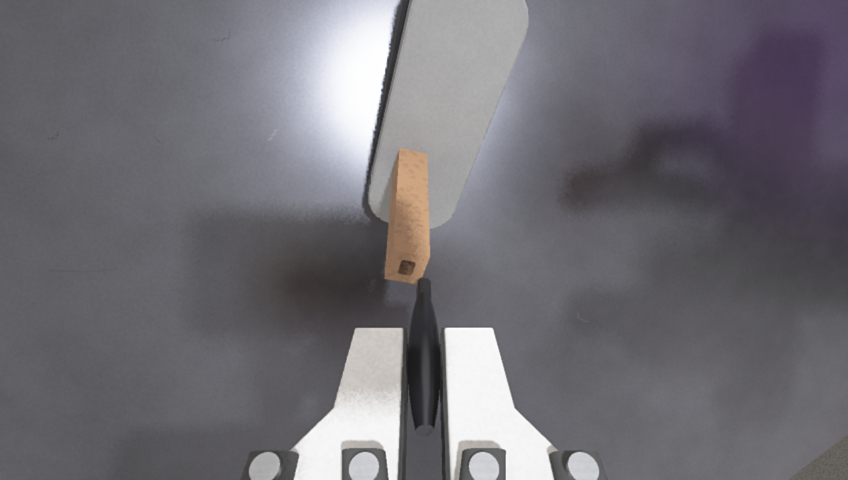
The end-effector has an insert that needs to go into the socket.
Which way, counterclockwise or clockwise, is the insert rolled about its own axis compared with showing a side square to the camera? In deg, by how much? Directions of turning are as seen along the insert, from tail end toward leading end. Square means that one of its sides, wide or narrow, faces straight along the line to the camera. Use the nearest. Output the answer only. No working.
Clockwise, 9°
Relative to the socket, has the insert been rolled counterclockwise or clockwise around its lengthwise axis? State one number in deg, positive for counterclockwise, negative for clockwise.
6
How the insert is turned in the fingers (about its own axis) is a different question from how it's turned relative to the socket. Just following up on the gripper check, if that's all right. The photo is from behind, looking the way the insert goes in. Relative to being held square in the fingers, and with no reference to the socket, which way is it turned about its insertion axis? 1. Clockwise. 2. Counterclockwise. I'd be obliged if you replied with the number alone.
1
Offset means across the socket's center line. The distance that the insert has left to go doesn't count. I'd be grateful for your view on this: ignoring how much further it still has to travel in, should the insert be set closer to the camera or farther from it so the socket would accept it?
closer
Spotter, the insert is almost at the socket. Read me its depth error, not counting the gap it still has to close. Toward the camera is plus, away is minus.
-4.8 mm
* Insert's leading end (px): (423, 282)
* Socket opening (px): (406, 267)
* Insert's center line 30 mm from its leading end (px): (424, 395)
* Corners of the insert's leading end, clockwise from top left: (419, 277), (428, 278), (426, 286), (417, 285)
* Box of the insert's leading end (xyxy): [417, 277, 428, 286]
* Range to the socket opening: 10.6 cm
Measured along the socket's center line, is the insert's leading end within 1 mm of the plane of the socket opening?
Yes
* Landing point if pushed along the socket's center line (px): (423, 281)
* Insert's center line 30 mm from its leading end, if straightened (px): (424, 395)
